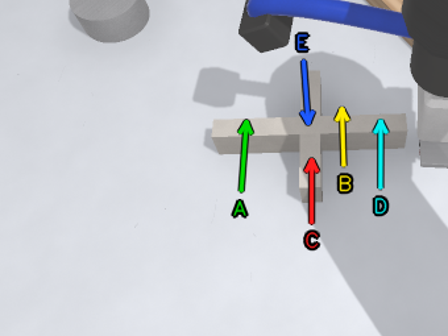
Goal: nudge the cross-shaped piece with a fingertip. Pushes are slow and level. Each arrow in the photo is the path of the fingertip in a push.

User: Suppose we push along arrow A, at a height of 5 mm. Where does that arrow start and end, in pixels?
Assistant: From (241, 190) to (246, 122)

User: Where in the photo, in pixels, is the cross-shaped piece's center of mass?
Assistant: (311, 134)

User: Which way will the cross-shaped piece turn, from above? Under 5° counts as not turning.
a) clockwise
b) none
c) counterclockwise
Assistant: a
